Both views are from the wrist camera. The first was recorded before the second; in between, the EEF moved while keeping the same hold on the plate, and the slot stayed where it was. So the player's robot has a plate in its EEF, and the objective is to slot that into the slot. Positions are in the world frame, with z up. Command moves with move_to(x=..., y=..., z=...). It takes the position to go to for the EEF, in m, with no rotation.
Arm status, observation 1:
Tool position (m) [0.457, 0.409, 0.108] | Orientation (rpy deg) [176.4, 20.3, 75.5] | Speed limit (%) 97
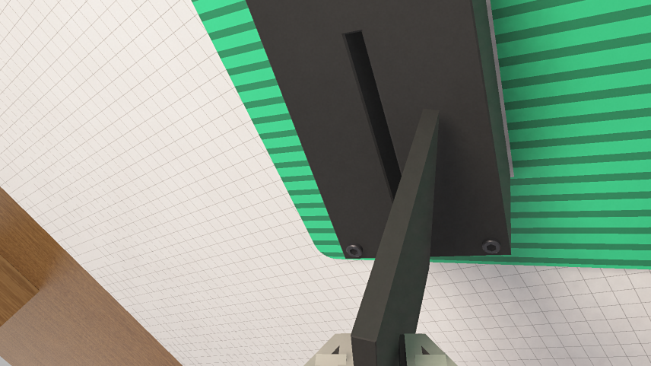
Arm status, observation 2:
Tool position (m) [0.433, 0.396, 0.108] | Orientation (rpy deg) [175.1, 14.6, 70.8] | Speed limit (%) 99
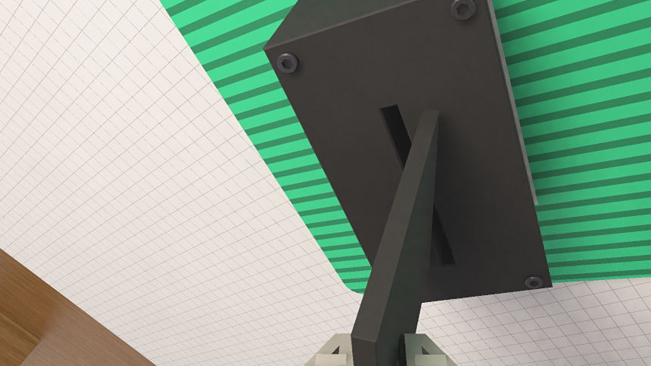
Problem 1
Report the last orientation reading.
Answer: [175.1, 14.6, 70.8]
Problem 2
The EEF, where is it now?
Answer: [0.433, 0.396, 0.108]
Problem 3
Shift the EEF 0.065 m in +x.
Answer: move_to(x=0.498, y=0.396, z=0.108)
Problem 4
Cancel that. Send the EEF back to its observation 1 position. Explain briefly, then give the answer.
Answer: Now at [0.433, 0.396, 0.108]
Move by [0.024, 0.013, 0.000]
x: 0.433 + 0.024 = 0.457
y: 0.396 + 0.013 = 0.409
z: 0.108 + 0.000 = 0.108
=> move_to(x=0.457, y=0.409, z=0.108)
